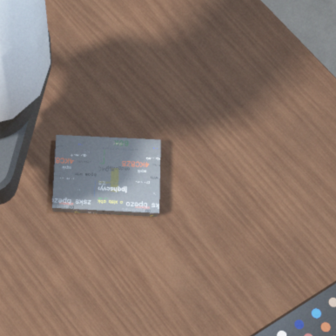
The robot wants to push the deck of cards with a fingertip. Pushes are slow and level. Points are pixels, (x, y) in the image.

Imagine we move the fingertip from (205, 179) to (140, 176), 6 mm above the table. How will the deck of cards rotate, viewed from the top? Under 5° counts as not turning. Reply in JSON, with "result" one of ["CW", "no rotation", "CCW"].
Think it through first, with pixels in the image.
In the image, it goes mostly left.
The center of mass is at (106, 175).
The push's line passes through the center of mass.
Pushing left, through the center of mass, slides it with almost no turn.
Answer: {"result": "no rotation"}
